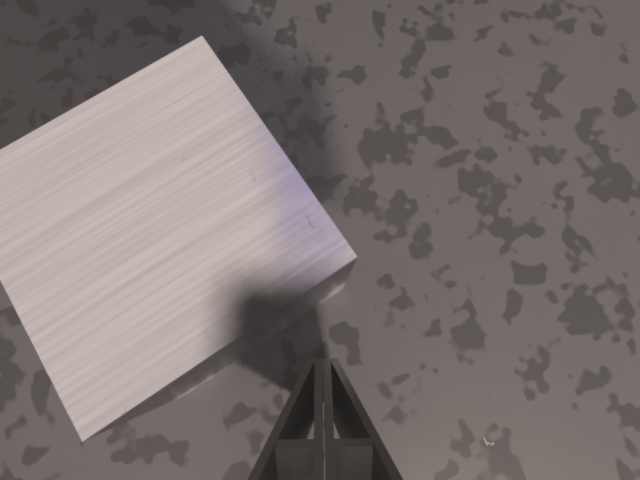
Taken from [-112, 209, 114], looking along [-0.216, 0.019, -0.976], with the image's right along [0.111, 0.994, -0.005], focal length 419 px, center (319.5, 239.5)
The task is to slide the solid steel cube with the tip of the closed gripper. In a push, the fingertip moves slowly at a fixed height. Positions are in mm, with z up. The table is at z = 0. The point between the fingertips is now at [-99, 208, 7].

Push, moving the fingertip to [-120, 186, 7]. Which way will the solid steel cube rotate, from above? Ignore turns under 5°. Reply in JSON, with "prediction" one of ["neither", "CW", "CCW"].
{"prediction": "CW"}

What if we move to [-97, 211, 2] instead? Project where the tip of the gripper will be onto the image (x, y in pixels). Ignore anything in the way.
[333, 392]
